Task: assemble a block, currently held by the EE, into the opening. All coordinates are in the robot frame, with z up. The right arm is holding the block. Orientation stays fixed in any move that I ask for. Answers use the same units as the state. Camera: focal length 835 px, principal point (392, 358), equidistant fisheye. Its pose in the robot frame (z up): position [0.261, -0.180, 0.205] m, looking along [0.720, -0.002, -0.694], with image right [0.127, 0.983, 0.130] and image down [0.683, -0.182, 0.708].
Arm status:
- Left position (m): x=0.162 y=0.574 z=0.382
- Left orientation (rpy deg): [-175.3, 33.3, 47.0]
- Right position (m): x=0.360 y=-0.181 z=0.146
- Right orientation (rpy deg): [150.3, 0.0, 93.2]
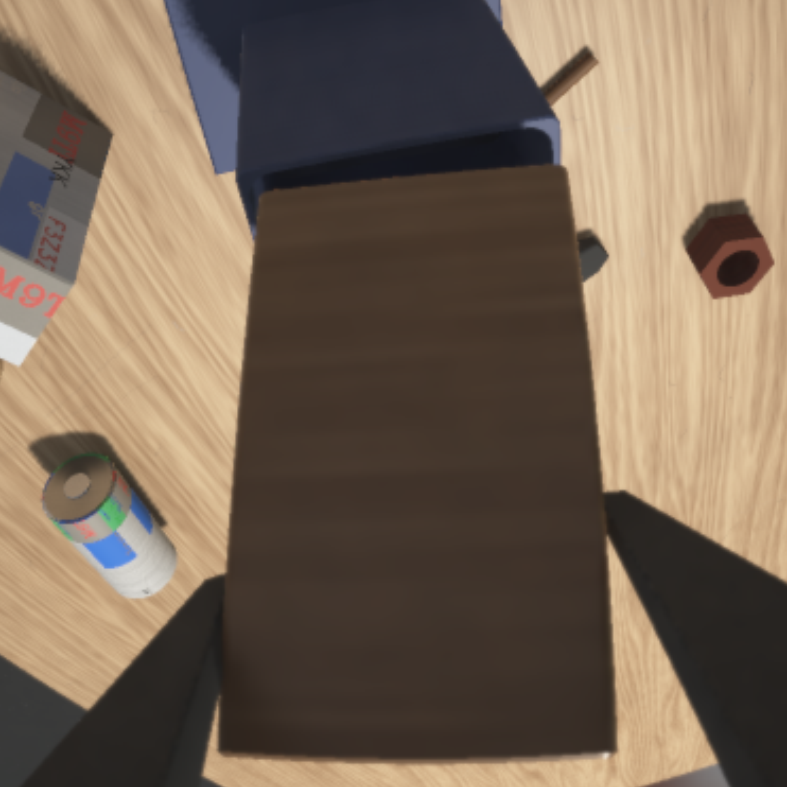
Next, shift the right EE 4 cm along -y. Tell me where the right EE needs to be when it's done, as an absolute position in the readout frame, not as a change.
x=0.360 y=-0.221 z=0.146
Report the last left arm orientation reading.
[-175.3, 33.3, 47.0]
